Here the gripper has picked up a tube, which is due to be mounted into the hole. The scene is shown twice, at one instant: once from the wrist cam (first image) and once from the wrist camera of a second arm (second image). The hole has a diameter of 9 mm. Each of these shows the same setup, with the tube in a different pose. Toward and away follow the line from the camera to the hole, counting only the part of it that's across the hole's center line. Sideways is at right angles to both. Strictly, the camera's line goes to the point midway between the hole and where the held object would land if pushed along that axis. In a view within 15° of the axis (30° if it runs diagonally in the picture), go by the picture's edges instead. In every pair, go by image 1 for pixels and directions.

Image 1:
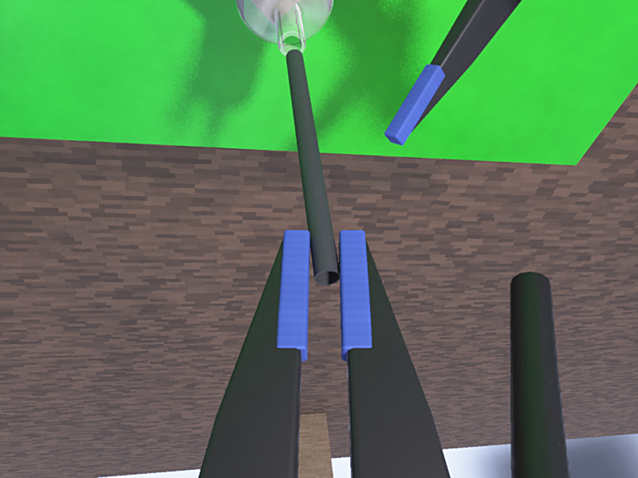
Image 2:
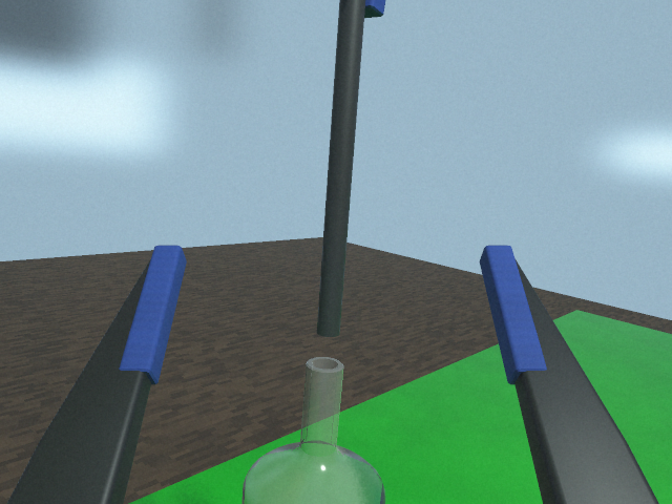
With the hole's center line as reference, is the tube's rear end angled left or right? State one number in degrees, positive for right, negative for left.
0

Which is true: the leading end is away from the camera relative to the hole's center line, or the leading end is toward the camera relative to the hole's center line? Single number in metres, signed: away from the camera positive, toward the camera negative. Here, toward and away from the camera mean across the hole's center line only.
-0.0004

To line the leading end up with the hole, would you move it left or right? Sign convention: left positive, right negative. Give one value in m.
0.0003

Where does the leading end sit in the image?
(294, 57)

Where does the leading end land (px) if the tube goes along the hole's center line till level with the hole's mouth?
(292, 44)

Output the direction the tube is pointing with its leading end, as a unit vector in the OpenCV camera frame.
[-0.12, -0.78, 0.62]

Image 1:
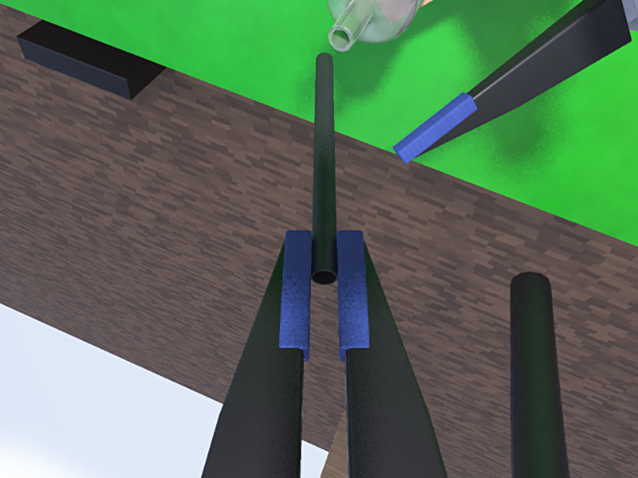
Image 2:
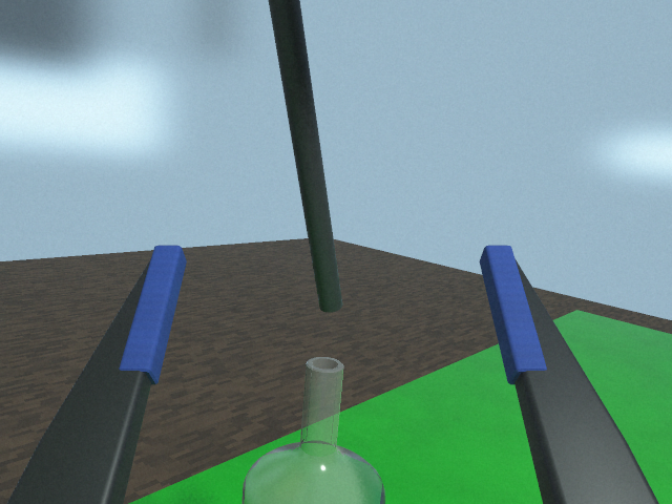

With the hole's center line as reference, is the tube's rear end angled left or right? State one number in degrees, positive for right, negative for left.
18

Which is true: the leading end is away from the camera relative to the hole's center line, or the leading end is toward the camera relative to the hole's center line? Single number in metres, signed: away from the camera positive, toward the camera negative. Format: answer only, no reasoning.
-0.0001

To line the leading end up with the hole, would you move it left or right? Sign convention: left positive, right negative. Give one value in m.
-0.0004

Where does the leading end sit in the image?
(324, 60)

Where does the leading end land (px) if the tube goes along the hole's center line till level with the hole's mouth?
(339, 38)

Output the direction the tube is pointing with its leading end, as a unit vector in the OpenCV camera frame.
[0.00, -0.77, 0.64]

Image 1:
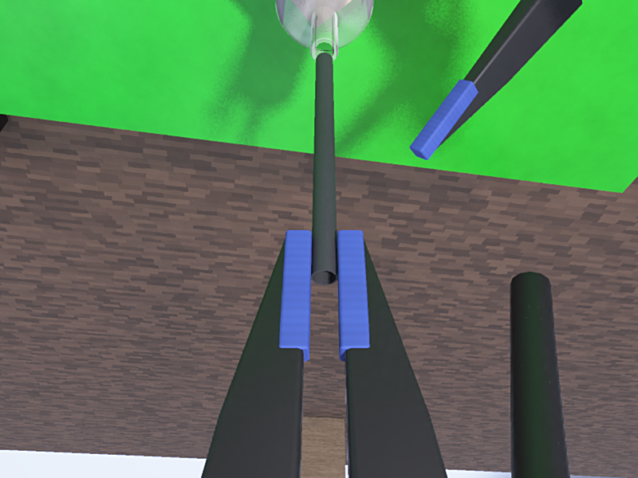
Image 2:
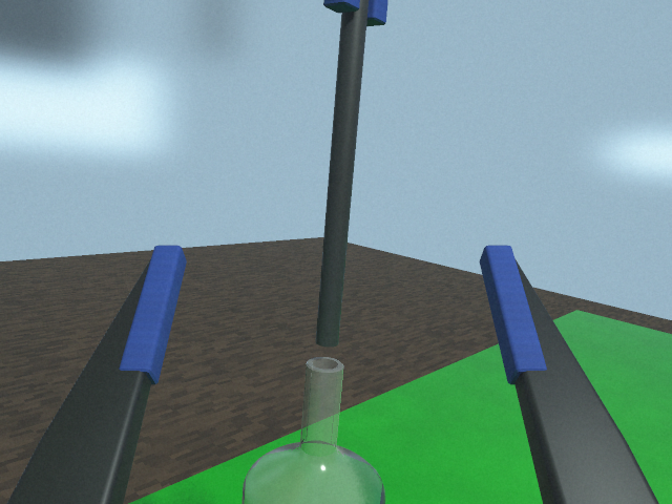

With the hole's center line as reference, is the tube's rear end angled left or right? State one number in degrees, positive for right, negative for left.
0

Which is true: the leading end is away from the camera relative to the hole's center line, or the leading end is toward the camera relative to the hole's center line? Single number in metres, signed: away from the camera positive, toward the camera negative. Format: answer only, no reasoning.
0.0000

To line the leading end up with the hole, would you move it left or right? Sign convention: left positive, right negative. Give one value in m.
0.0000

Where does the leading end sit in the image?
(324, 60)

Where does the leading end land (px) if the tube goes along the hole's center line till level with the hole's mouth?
(324, 51)

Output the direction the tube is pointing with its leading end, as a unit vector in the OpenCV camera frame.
[0.00, -0.77, 0.64]

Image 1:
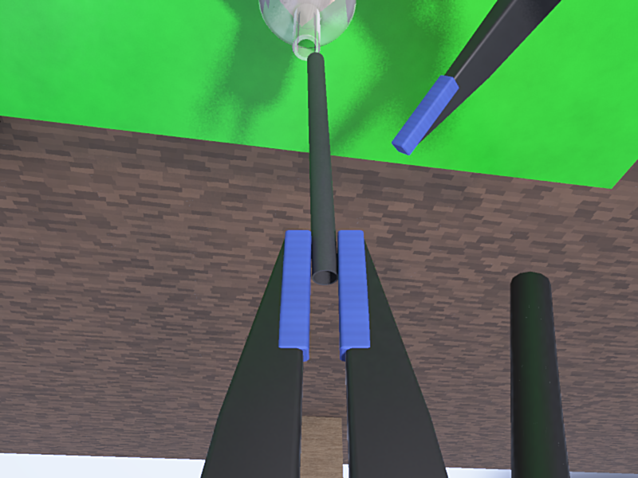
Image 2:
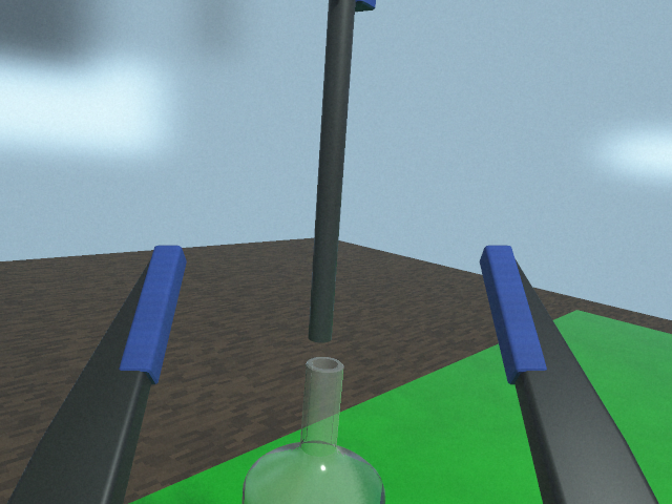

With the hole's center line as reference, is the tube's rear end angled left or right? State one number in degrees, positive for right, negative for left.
1

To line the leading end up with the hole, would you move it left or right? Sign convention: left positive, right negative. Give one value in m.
0.0043

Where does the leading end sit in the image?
(315, 60)

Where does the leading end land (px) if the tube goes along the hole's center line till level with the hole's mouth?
(315, 48)

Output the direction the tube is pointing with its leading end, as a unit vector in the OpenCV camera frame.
[-0.04, -0.77, 0.63]

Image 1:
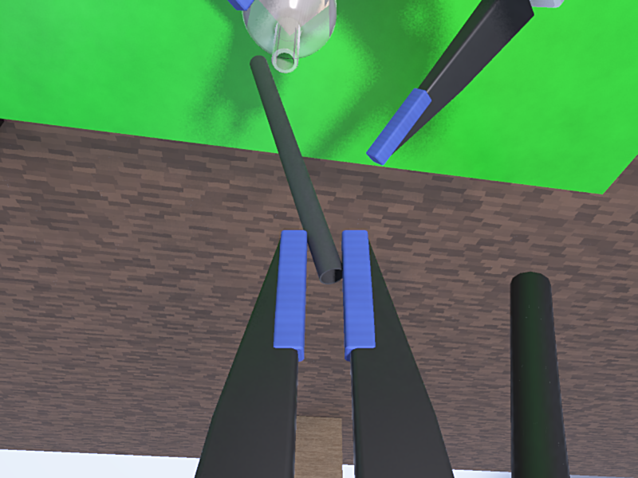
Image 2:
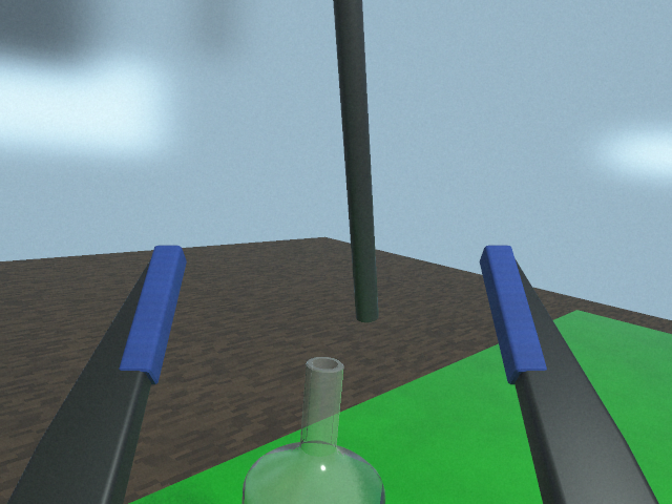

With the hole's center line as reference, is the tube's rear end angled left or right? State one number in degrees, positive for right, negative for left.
15

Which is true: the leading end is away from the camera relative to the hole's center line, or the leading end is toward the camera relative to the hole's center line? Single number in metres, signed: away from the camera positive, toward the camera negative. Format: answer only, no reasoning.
-0.0066

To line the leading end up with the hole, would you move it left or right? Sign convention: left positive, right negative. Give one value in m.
-0.0118

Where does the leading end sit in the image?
(258, 63)

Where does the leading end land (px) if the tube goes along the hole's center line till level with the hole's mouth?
(261, 44)

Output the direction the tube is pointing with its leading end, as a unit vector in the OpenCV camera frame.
[-0.27, -0.75, 0.61]

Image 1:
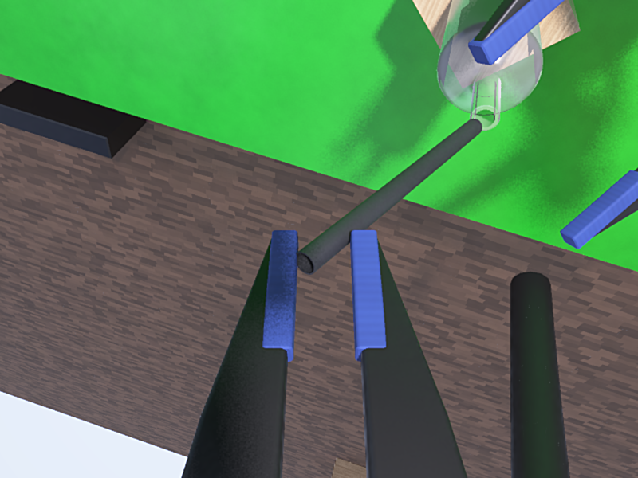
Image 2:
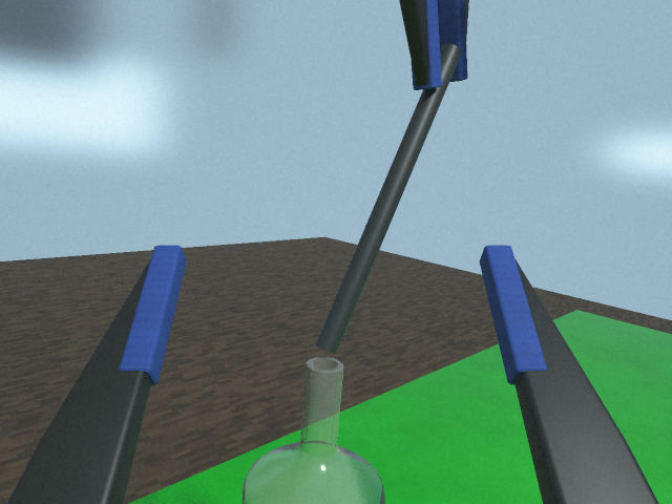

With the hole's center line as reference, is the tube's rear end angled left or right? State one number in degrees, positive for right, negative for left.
-21

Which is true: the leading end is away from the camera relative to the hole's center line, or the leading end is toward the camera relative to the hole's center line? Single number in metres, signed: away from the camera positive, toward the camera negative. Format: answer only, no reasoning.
0.0023

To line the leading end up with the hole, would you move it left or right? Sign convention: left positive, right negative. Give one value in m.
-0.0042

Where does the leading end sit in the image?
(474, 127)

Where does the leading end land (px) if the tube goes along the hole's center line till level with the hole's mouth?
(474, 123)

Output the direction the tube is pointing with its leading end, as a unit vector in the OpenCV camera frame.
[0.61, -0.48, 0.63]
